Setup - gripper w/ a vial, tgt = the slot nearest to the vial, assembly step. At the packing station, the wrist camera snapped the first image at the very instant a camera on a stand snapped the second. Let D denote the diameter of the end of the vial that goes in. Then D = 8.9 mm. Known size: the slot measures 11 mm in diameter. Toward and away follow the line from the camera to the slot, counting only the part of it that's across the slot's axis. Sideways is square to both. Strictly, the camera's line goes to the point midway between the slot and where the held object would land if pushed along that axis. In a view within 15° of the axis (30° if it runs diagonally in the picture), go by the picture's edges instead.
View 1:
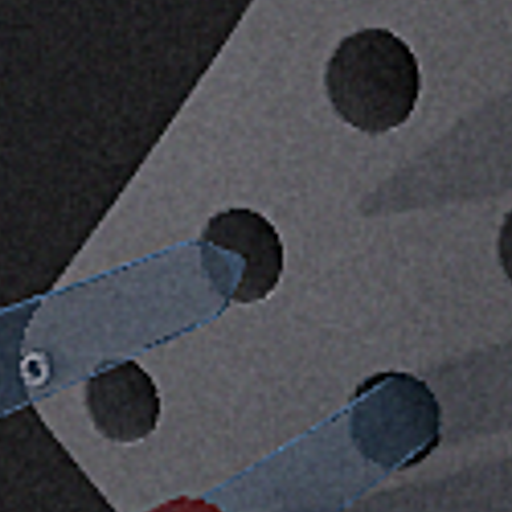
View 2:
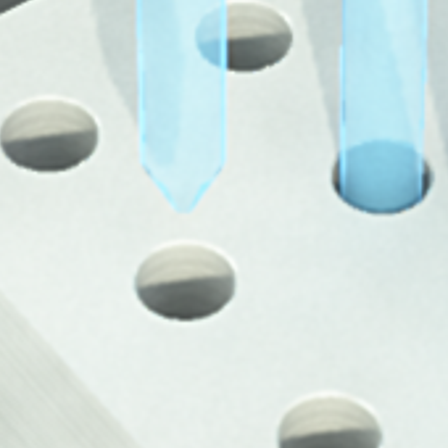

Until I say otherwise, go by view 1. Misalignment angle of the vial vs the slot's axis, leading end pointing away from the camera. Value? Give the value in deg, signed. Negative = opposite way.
-1
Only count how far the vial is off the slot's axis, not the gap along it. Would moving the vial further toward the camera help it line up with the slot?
No
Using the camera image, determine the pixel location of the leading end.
(236, 263)
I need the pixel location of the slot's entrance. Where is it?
(240, 256)
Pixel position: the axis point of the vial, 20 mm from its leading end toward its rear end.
(128, 310)
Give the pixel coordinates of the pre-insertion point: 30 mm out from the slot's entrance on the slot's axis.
(80, 318)
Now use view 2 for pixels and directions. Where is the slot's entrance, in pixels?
(185, 280)
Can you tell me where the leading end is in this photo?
(183, 206)
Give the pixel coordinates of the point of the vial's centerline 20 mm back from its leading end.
(182, 76)
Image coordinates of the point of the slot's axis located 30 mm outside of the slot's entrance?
(177, 84)
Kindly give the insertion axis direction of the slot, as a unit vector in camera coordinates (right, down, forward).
[-0.06, 0.58, 0.81]
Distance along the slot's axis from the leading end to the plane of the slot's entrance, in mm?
7 mm
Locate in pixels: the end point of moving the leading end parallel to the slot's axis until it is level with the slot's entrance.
(185, 251)
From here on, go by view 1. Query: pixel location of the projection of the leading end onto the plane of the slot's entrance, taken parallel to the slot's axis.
(270, 249)
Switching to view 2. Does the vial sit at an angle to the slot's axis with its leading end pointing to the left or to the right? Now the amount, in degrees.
1° left
